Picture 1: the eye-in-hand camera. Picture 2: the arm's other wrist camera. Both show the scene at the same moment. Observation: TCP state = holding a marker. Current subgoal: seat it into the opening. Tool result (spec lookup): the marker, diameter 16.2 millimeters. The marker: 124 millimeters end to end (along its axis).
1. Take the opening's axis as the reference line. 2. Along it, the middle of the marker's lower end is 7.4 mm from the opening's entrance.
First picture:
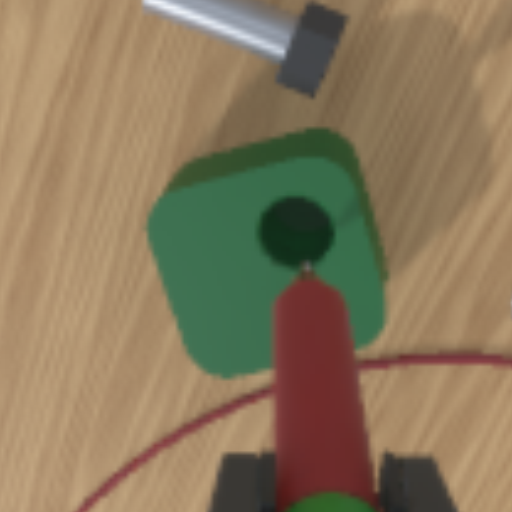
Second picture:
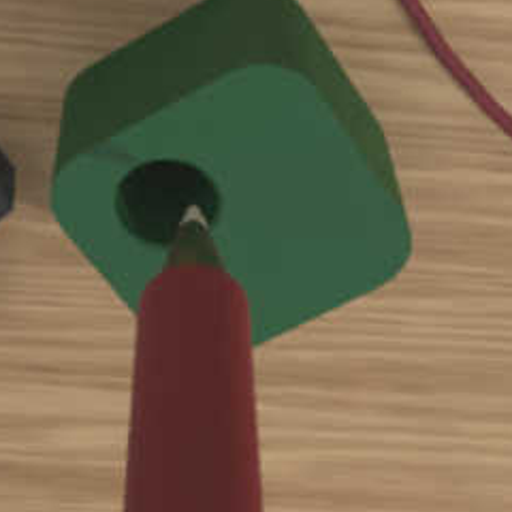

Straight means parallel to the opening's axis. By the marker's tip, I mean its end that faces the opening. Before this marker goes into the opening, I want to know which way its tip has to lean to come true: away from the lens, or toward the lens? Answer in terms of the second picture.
Toward the lens
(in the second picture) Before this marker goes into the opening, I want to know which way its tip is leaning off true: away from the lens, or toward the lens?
Away from the lens
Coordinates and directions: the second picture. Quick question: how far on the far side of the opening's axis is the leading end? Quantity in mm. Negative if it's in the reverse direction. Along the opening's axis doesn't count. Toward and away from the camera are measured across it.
-4.3
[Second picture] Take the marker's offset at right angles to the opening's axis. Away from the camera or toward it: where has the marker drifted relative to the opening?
Toward it
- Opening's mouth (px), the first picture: (296, 233)
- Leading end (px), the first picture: (305, 266)
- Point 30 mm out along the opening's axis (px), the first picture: (285, 276)
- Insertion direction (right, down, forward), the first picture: [0.11, -0.43, 0.90]
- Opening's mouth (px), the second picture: (165, 205)
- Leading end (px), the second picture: (193, 210)
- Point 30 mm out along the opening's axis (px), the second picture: (164, 320)
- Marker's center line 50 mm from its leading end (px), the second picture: (193, 402)
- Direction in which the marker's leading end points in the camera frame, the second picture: [0.01, -0.42, 0.91]
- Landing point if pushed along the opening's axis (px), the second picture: (192, 184)
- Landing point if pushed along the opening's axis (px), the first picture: (307, 256)
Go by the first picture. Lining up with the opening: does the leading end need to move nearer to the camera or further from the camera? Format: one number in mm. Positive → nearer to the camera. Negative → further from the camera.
5.0
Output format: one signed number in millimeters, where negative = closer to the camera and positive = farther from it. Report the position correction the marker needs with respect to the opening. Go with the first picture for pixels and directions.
-5.0
